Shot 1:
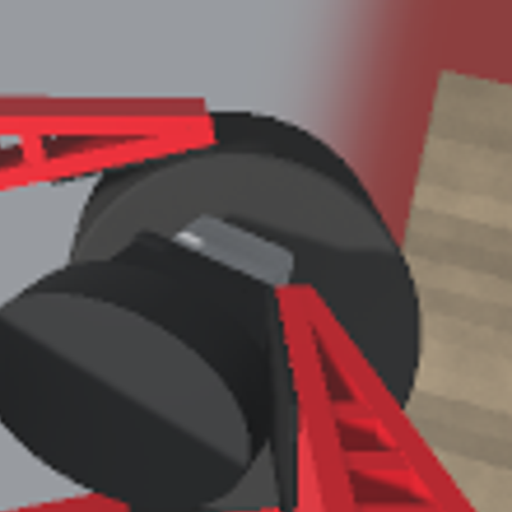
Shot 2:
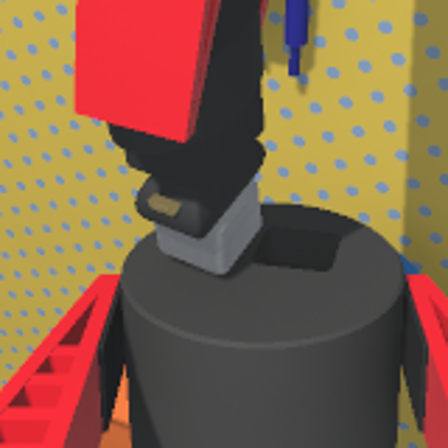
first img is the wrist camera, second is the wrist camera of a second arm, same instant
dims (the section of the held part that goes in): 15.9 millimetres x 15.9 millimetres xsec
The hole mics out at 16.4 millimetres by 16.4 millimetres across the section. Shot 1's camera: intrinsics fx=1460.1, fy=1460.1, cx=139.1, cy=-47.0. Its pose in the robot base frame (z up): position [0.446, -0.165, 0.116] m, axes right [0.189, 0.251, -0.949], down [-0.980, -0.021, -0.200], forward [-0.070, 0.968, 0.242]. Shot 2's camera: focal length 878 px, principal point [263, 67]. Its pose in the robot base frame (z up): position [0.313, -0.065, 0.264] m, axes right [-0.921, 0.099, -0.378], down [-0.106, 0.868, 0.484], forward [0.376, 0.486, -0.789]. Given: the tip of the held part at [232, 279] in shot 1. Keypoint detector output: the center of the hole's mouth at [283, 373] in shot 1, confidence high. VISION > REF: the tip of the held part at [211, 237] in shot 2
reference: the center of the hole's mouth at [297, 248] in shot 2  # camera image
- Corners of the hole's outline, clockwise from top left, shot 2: [267, 226], [342, 234], [330, 272], [249, 263]
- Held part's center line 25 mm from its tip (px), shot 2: [196, 141]
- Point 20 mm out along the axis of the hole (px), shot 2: [297, 158]
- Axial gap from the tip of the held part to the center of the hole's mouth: 0.49 cm
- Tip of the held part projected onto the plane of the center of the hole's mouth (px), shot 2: [211, 259]
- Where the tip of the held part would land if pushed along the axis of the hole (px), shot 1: [231, 270]
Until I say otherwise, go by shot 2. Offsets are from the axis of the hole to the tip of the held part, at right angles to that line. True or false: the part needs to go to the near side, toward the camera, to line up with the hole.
False
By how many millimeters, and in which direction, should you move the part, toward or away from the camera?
4.2 mm away from the camera
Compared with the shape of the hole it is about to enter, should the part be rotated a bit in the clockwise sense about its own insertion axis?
No
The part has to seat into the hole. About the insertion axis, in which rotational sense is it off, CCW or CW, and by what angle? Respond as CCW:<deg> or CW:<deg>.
CW:17
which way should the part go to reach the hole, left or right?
right
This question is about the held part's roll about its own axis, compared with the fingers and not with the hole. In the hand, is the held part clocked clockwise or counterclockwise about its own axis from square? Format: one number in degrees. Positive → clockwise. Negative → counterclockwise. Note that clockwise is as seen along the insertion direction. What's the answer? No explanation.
19
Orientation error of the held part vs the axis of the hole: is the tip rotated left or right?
Right
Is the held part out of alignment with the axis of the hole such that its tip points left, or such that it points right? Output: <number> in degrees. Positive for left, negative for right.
-4
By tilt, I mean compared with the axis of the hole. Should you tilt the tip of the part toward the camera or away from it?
toward
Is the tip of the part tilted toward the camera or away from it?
away
